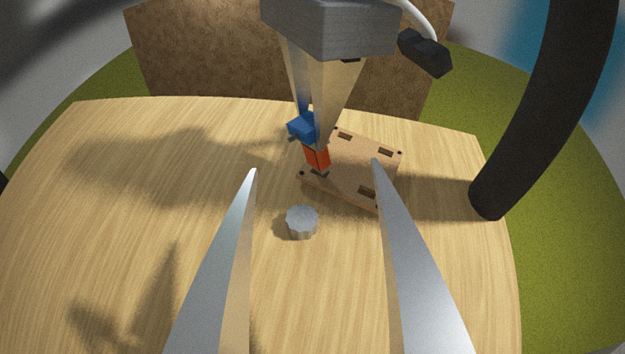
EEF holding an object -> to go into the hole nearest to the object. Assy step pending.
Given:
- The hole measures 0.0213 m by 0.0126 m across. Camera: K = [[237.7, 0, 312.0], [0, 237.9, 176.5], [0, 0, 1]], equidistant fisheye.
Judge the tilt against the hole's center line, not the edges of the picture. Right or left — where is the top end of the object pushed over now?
It is pushed over to the left.
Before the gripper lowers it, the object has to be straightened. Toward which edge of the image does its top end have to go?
Right
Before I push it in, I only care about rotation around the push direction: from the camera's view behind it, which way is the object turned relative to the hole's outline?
Clockwise
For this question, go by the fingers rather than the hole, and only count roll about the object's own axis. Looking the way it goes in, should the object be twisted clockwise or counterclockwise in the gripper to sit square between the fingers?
It should be twisted clockwise in the gripper.
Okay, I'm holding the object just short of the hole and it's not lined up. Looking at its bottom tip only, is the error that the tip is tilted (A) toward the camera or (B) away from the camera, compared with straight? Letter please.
A
